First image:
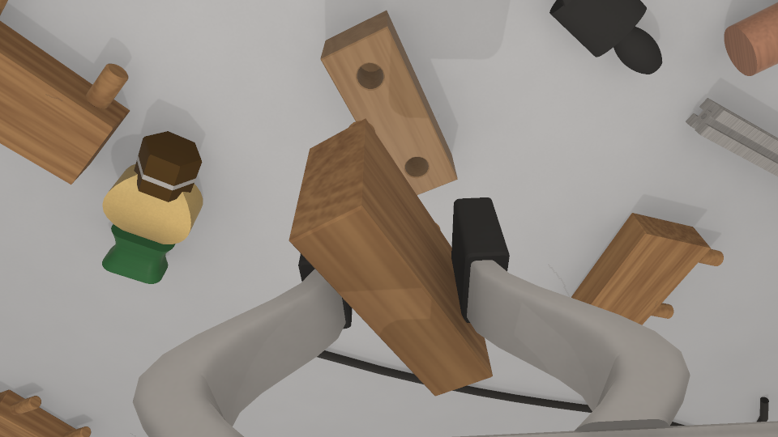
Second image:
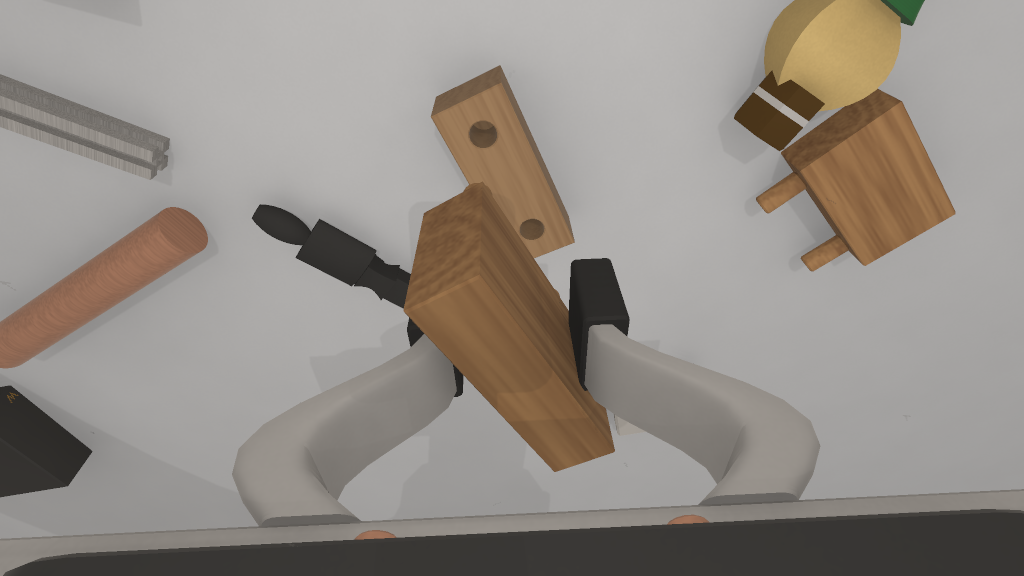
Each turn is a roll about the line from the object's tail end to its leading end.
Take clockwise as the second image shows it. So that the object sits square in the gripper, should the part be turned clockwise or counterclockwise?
Clockwise

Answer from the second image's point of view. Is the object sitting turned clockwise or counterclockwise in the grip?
Counterclockwise

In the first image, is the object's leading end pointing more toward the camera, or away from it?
Away

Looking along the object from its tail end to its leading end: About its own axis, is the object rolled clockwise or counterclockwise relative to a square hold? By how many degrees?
Counterclockwise, 27.5 degrees

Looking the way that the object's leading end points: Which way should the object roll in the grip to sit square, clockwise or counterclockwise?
Clockwise
